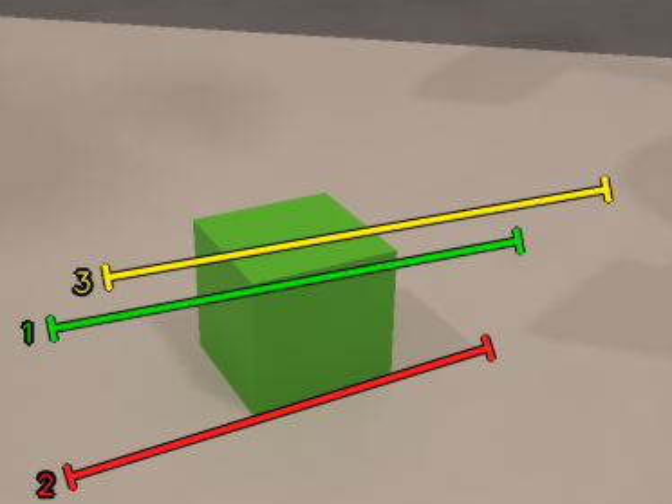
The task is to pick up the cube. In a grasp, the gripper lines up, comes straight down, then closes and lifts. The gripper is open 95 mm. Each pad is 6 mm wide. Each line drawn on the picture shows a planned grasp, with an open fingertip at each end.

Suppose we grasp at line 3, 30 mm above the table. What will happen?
The fingers miss it, and close on air.
